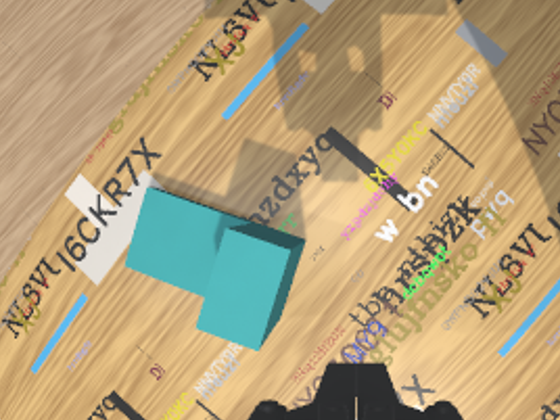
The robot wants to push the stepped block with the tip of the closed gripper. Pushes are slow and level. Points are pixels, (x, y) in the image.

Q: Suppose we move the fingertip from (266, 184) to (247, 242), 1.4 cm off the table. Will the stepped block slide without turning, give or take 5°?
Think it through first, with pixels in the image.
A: In the image, it goes mostly down.
The center of mass is at (234, 268). Projected to the push's height, it's at (240, 265).
The push's line passes through the center of mass.
Pushing down, through the center of mass, slides it with almost no turn.
Answer: Yes
